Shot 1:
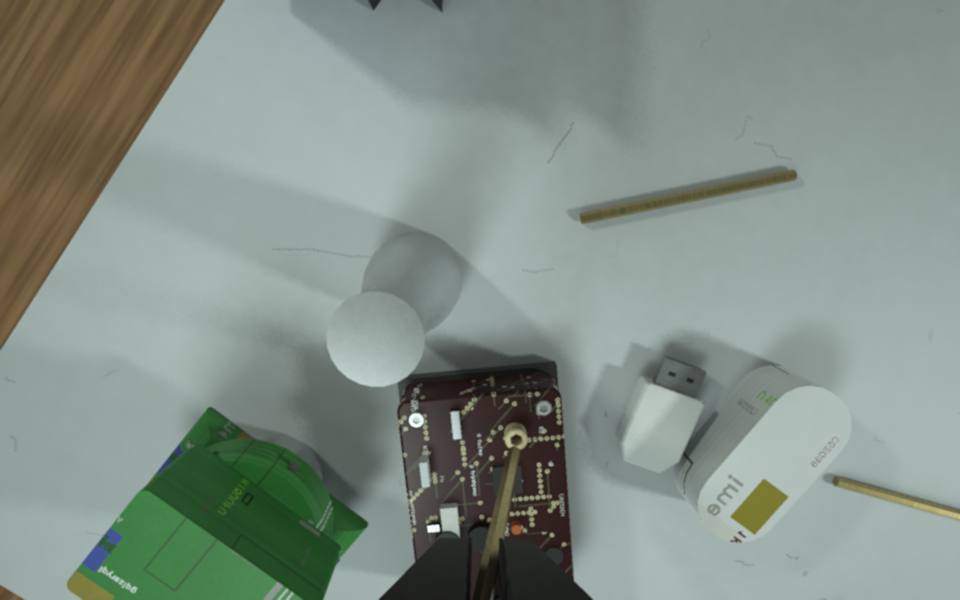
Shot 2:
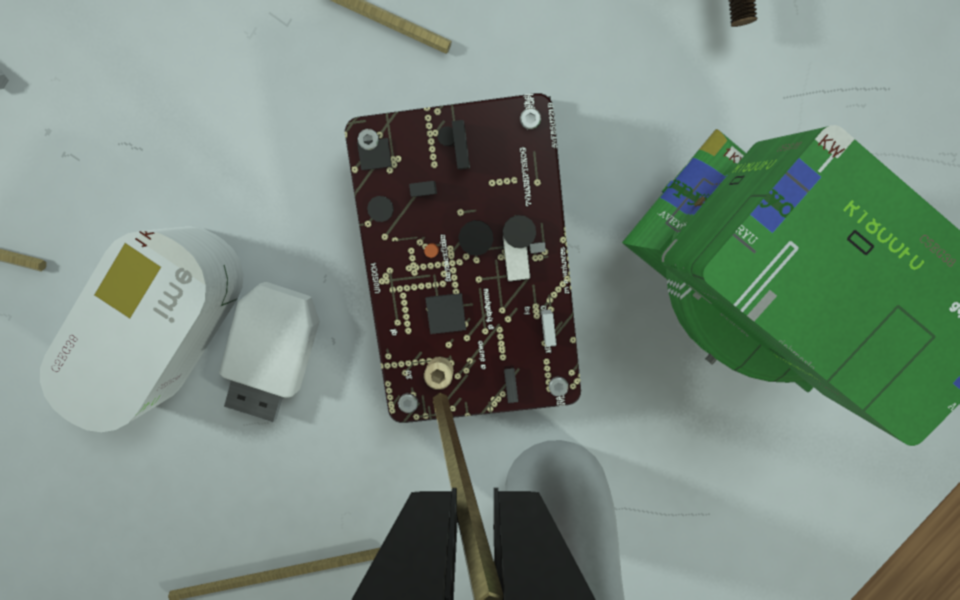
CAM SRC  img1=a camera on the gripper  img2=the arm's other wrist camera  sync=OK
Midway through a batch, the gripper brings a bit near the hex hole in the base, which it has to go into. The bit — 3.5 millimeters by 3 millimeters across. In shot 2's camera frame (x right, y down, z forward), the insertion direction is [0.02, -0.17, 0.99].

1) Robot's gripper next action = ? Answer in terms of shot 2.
Swing the bit's back end 9° left and 3° away from the camera, pivoting on its tip. Shift the bit 2.0 mm left and 1.3 mm toward the camera. Then slide it straight in.
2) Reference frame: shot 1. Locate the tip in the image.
(514, 451)
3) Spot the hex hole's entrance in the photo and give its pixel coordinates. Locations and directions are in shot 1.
(516, 440)
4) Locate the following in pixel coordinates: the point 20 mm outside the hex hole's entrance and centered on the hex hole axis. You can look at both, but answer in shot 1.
(522, 473)
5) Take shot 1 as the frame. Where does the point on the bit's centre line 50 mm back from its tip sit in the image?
(488, 572)
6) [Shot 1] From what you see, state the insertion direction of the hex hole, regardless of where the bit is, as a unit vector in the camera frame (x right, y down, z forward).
[-0.02, -0.17, 0.99]
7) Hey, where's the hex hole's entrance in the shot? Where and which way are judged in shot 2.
(438, 376)
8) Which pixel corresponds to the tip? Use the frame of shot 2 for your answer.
(440, 400)
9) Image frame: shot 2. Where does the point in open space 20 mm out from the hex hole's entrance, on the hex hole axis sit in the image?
(428, 406)
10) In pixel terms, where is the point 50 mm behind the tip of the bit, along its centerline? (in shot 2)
(470, 524)
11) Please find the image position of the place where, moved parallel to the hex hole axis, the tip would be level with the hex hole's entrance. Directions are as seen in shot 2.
(444, 383)
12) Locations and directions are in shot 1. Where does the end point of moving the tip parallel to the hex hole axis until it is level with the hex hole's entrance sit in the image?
(511, 434)
